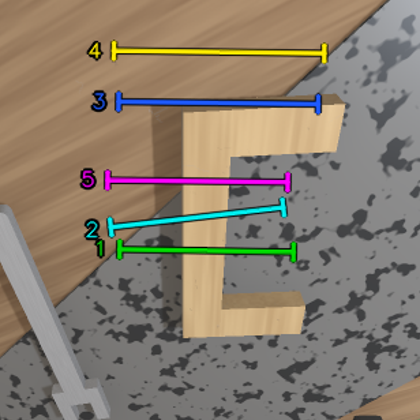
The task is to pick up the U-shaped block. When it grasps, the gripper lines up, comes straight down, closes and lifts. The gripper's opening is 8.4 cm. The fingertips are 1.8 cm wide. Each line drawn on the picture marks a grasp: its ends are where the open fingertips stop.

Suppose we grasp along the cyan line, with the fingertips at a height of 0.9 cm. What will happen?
It's held firmly, and lifts cleanly.
